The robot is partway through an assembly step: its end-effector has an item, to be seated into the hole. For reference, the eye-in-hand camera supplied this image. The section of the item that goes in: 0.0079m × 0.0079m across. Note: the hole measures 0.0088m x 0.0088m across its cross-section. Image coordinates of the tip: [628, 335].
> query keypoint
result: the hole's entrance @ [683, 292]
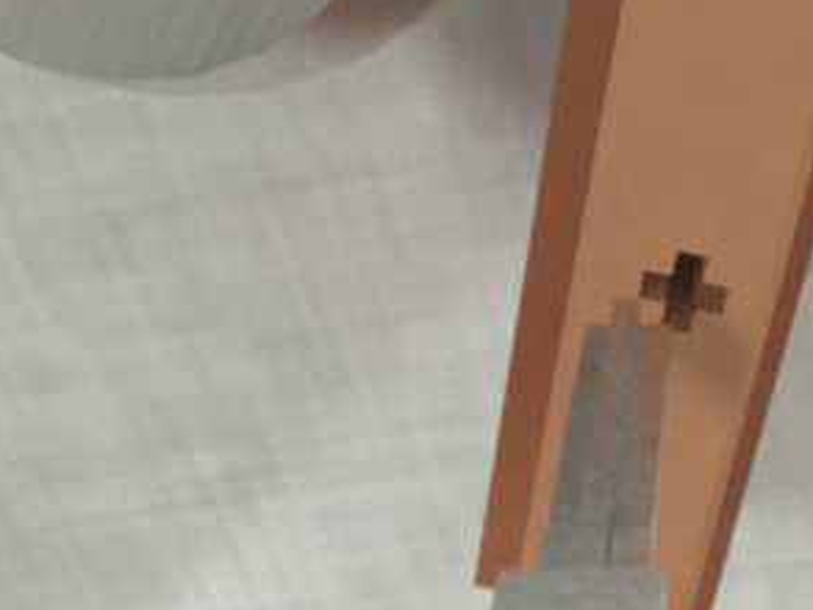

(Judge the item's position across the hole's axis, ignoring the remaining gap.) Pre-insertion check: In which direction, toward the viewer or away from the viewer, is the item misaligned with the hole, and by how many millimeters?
Toward the viewer, 0.6 mm

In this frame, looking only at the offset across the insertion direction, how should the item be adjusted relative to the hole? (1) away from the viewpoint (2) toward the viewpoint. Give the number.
1

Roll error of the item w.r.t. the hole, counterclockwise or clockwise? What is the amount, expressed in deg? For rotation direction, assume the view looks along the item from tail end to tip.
counterclockwise, 13°

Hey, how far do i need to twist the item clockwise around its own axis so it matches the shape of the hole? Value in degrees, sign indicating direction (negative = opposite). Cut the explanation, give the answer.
13

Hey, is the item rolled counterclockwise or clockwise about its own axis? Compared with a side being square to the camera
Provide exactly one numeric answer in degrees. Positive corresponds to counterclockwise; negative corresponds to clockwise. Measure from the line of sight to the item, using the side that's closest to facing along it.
10

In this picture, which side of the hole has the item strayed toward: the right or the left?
It has strayed toward the left.

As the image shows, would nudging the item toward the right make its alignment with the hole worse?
No

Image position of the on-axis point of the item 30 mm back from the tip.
[603, 517]

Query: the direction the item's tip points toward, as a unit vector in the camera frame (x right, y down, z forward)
[0.00, -0.56, 0.83]

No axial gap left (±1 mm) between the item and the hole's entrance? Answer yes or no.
no

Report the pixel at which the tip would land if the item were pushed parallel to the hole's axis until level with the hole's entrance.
[636, 281]
